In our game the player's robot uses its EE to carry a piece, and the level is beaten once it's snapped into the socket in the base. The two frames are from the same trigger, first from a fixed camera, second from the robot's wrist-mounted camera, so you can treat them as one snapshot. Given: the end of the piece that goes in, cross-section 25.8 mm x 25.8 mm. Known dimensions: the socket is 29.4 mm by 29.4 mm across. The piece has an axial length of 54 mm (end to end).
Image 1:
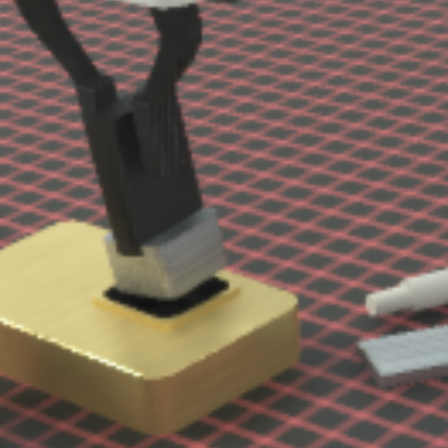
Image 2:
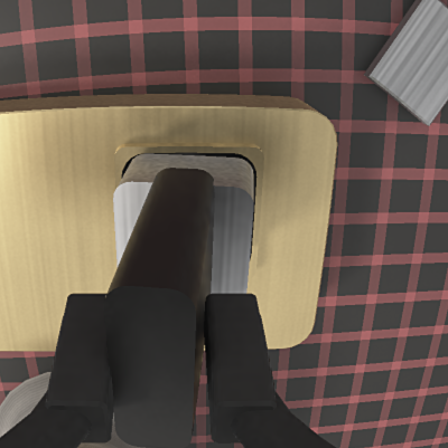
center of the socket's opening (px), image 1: (166, 289)
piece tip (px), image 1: (172, 277)
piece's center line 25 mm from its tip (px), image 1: (152, 198)
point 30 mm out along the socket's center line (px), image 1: (159, 193)
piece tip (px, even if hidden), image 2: (191, 209)
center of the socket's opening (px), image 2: (189, 216)
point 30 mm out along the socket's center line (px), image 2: (198, 278)
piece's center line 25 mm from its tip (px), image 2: (177, 268)
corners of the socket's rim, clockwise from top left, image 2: (120, 153), (258, 153), (250, 274), (125, 275)
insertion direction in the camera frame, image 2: [-0.02, -0.49, 0.87]
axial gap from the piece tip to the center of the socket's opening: 2.8 mm
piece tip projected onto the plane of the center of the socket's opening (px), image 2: (190, 205)
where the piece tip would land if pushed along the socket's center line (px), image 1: (173, 286)
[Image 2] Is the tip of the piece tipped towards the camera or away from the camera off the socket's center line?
towards
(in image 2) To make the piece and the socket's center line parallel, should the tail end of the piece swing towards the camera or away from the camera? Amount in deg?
towards, 3°
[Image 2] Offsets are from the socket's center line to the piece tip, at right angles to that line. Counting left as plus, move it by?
0.7 mm
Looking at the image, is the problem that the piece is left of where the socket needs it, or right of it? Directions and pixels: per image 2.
It's right of it.
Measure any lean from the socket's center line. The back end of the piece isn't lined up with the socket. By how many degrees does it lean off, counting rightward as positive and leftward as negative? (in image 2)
-10°
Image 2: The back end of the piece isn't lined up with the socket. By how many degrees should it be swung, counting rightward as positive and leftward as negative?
+10°
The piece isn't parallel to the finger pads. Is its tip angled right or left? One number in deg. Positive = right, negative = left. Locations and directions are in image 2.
+8
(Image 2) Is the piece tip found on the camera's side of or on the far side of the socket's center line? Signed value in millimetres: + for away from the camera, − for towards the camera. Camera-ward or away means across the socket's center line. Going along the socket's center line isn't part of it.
-2.7
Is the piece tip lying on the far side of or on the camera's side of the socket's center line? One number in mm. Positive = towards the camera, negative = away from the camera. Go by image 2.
+2.7
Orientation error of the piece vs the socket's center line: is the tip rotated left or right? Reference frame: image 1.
right
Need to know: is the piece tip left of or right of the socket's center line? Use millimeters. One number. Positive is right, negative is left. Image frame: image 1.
+2.1
